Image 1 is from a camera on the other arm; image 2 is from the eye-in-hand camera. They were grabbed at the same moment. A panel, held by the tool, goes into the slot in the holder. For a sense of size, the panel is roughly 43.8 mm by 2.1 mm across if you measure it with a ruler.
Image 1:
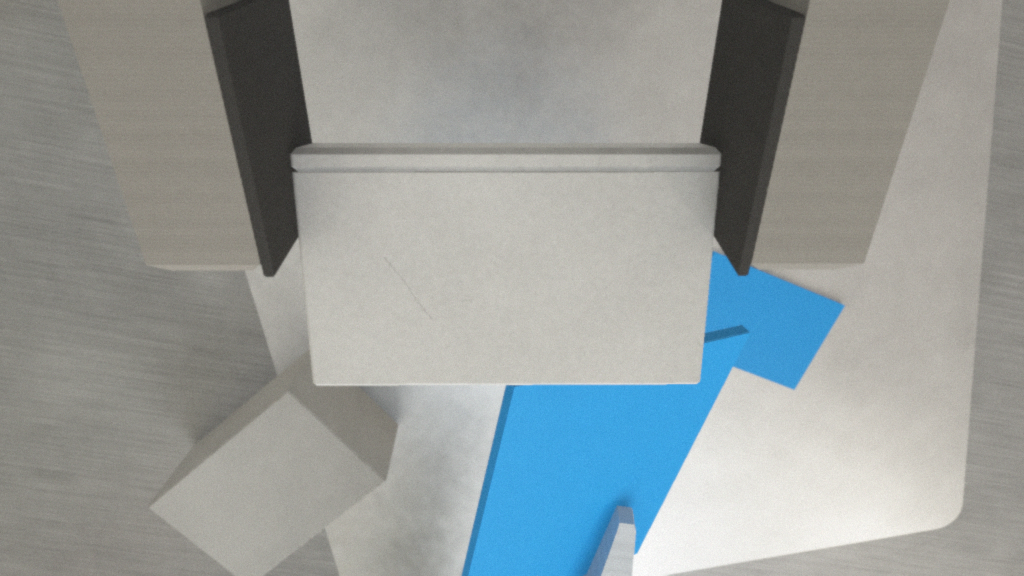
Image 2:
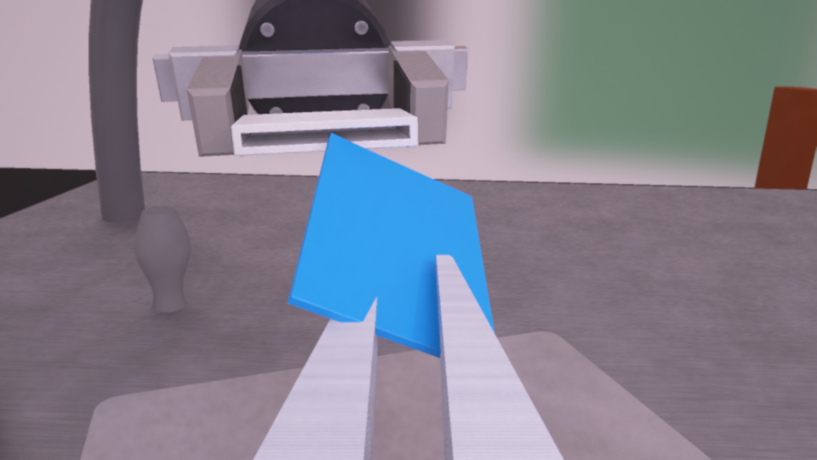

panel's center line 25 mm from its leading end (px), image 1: [599, 458]
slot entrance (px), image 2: [327, 136]
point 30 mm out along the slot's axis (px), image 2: [332, 153]
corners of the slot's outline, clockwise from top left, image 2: [240, 133], [409, 125], [410, 138], [242, 147]

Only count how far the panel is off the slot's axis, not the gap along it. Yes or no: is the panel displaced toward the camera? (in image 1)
No

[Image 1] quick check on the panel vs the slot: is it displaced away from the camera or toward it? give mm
away from the camera, 12.1 mm

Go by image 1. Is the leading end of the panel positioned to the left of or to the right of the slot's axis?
right

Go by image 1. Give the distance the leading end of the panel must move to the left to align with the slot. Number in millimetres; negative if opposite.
18.7
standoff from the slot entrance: 1.1 mm

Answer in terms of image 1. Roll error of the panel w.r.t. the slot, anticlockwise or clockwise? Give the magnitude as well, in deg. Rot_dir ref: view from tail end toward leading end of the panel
clockwise, 27 degrees
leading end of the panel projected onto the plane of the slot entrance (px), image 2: [401, 167]
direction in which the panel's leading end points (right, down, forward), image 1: [0.17, -0.80, -0.58]

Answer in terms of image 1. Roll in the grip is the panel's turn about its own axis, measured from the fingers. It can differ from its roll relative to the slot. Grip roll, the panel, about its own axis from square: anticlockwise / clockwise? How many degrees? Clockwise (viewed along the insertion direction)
clockwise, 27 degrees
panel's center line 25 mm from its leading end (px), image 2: [401, 218]
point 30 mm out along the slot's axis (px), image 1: [507, 558]
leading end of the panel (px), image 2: [402, 168]
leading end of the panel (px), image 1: [640, 351]

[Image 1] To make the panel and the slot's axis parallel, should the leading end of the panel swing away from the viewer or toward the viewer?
away

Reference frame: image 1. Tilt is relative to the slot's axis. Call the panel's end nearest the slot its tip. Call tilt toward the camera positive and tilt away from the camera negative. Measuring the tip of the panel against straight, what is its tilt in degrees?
+18°
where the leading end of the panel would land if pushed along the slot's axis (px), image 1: [641, 344]
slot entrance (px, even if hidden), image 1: [507, 372]

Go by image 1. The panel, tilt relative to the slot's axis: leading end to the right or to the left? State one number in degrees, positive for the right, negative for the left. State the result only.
12

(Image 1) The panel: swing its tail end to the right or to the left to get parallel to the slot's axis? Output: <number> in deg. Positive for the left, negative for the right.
-12

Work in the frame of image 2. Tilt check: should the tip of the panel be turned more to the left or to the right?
left

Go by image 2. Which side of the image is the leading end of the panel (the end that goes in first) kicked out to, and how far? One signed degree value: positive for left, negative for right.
-9°
